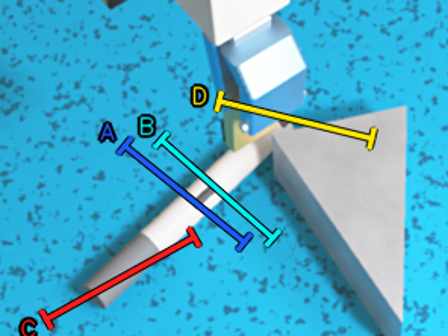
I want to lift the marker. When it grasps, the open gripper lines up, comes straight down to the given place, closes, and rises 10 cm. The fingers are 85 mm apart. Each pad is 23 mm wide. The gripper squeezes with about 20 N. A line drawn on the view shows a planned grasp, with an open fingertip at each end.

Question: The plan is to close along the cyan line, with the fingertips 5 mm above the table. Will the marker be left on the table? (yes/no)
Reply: no
